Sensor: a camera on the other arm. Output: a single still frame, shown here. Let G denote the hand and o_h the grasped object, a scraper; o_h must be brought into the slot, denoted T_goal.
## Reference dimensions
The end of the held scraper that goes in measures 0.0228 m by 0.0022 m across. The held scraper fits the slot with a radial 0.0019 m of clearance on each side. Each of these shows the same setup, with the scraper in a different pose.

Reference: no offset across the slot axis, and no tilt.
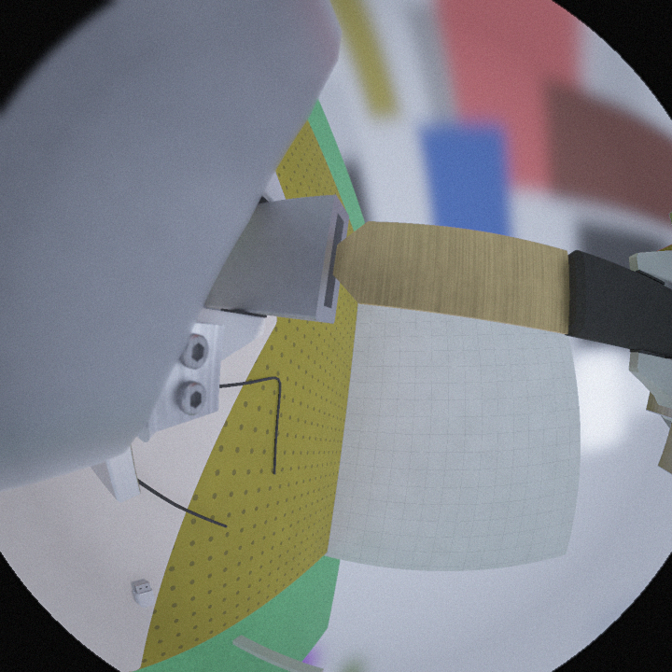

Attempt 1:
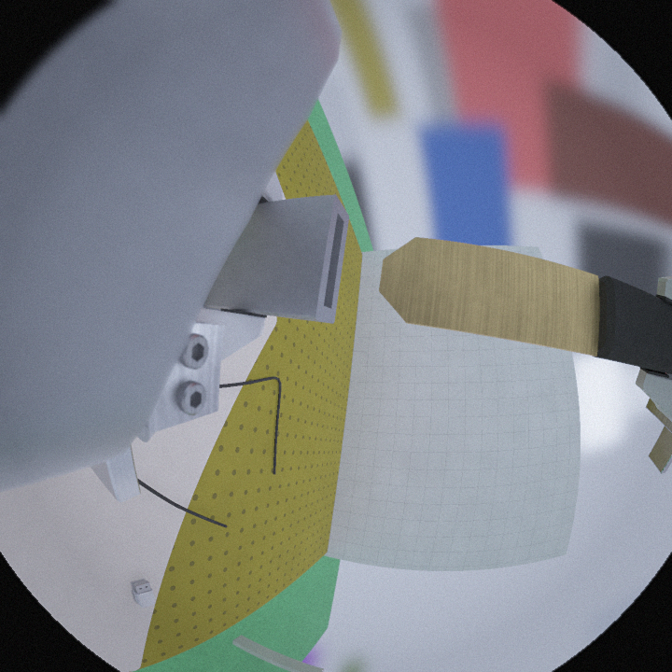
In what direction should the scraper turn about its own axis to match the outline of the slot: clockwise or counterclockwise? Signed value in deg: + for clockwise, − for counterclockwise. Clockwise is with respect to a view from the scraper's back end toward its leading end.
-2
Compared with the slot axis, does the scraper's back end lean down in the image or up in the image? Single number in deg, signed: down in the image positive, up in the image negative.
1
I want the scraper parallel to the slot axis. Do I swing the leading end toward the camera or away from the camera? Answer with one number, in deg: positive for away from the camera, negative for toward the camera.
0
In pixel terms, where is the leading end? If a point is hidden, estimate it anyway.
(381, 275)
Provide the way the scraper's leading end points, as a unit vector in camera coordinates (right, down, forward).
[-0.94, -0.15, 0.32]
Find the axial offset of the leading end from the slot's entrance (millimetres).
13.2

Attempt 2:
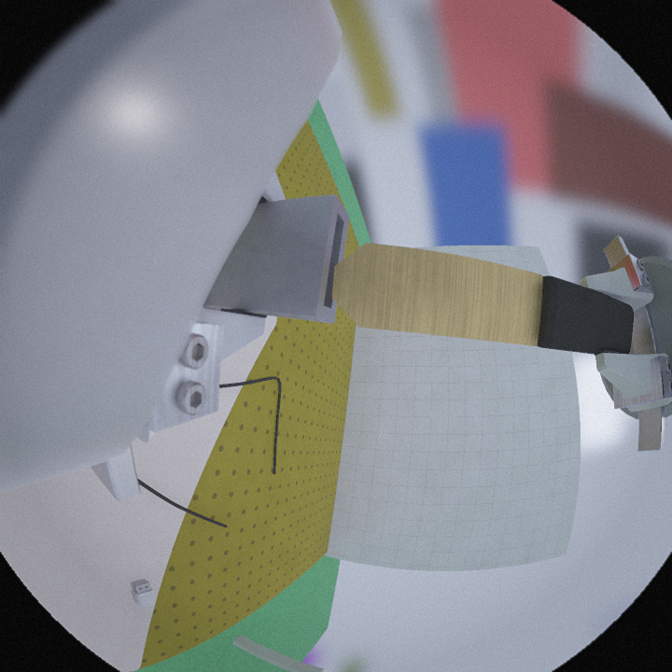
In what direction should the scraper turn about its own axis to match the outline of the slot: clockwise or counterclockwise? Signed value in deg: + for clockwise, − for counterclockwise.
6
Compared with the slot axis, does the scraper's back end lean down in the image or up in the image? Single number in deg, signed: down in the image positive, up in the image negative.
1
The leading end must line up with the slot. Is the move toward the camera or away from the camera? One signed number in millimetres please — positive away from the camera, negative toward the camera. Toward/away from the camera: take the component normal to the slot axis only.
1.6
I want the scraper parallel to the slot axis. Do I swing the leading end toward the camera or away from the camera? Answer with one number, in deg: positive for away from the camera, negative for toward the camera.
14
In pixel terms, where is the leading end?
(333, 282)
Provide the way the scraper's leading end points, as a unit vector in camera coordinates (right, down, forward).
[-0.99, -0.10, 0.09]
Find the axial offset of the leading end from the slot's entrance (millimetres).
0.7

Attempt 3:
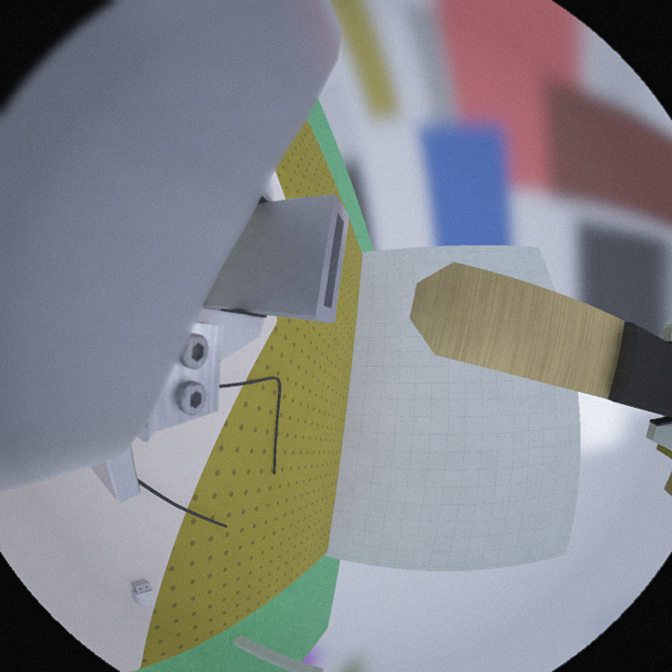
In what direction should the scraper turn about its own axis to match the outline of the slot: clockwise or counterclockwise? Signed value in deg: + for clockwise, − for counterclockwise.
4
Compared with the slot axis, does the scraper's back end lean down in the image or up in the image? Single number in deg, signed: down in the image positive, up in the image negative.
6
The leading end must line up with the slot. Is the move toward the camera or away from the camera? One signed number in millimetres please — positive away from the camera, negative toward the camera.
3.5
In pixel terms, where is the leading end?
(413, 300)
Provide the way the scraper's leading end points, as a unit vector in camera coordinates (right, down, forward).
[-0.92, -0.23, 0.31]
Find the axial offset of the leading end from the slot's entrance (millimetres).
22.1

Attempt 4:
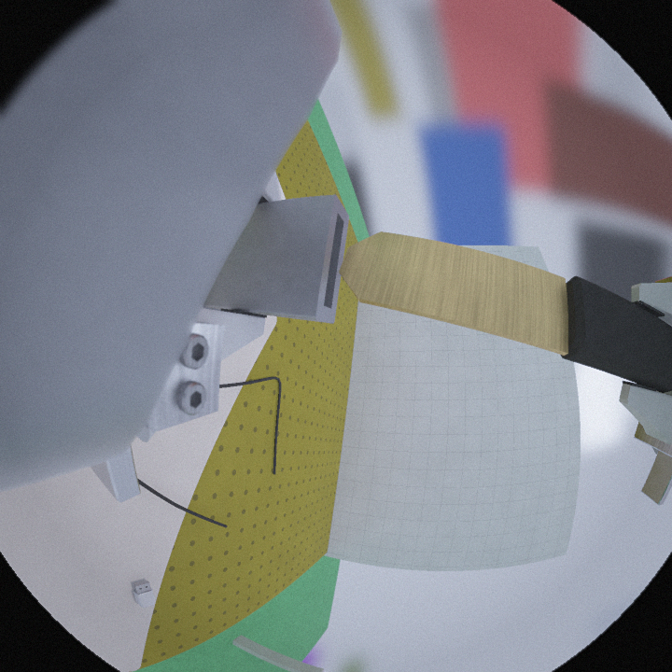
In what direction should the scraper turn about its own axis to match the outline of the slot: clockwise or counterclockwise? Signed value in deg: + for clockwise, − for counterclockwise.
-18
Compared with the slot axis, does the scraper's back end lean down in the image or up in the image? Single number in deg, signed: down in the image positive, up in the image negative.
5
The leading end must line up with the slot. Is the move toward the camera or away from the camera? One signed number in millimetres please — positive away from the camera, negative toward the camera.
-2.9
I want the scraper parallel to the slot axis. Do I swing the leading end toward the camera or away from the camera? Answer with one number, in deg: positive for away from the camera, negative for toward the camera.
-2
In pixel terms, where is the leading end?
(344, 260)
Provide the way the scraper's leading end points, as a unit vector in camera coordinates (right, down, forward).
[-0.92, -0.24, 0.32]
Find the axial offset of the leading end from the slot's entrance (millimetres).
1.8

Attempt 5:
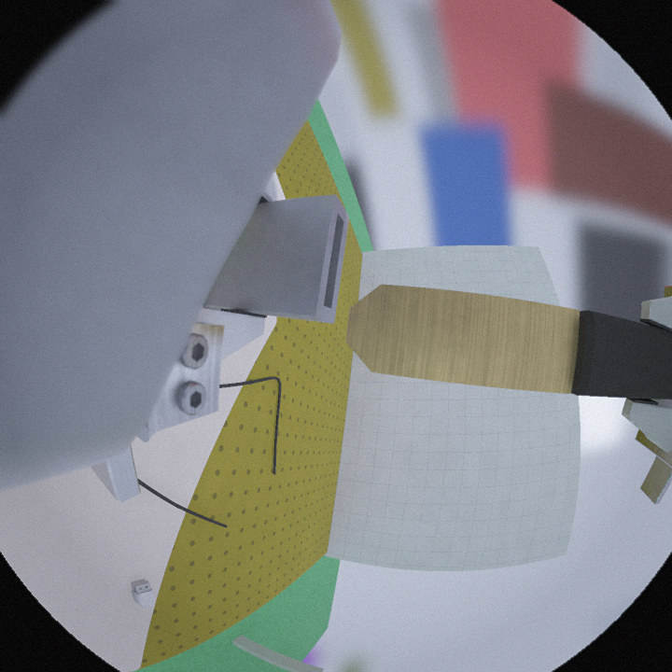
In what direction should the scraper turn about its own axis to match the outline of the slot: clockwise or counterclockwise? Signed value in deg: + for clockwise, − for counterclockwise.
0
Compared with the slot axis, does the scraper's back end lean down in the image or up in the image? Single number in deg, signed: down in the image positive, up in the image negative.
-2
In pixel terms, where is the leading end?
(347, 325)
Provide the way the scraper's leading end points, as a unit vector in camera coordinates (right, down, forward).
[-0.94, -0.11, 0.32]
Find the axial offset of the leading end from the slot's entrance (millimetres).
5.7
